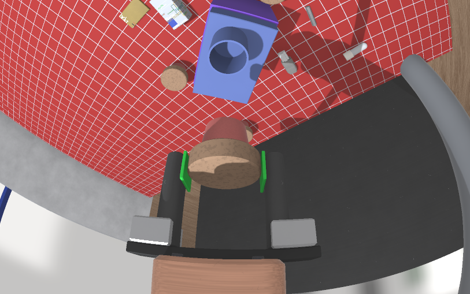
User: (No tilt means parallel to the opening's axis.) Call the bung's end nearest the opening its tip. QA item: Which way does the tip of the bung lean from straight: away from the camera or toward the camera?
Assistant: The tip leans 6° toward the camera.
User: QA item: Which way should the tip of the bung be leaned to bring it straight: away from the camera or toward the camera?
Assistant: The tip should be leaned 6° away from the camera.
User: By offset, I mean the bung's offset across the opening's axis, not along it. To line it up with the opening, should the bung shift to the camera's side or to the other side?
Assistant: the camera's side
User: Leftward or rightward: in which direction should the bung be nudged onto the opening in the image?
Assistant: Leftward
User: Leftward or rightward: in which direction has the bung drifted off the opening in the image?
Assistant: Rightward
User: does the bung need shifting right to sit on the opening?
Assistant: no
